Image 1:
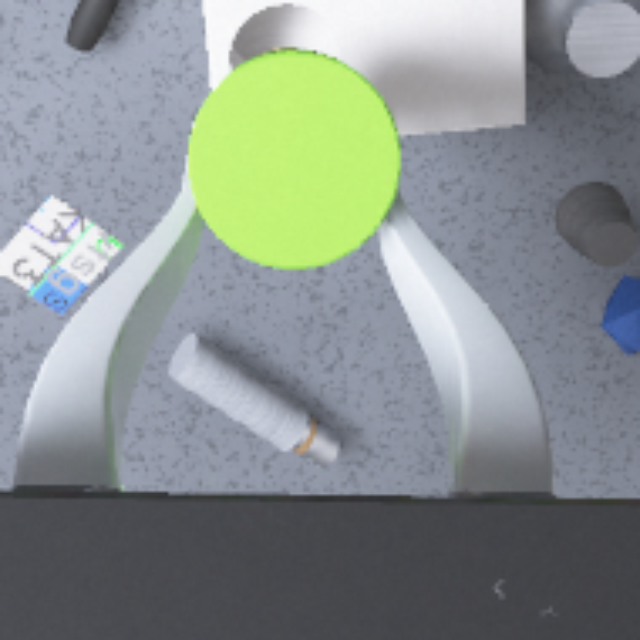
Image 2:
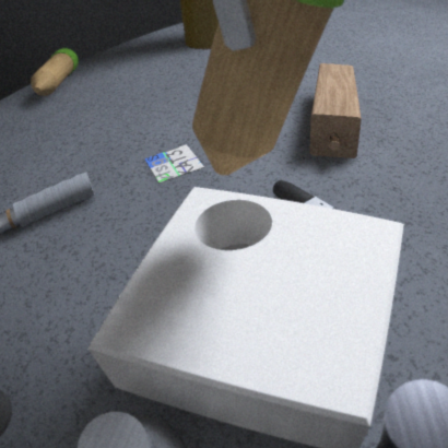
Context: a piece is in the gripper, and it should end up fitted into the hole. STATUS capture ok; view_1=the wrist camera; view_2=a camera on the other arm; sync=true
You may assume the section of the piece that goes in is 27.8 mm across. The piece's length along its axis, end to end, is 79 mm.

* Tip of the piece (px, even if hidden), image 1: [288, 103]
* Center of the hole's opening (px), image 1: [285, 57]
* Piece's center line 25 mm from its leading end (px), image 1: [289, 116]
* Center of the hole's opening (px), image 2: [233, 223]
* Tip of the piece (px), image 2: [222, 169]
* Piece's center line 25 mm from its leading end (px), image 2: [241, 110]
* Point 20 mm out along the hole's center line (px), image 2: [228, 180]
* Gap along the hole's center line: 23.5 mm
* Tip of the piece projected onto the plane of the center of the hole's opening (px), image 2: [229, 220]
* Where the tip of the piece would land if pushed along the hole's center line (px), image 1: [282, 65]
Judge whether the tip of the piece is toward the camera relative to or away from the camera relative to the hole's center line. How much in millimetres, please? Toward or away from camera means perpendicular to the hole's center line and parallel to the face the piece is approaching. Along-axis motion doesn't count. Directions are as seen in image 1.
2.0 mm away
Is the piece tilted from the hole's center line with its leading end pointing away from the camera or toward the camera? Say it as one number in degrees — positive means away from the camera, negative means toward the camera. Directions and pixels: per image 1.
19.5
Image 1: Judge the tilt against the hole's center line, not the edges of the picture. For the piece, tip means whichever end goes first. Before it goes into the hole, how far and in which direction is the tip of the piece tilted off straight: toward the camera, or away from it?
19.5° away from the camera
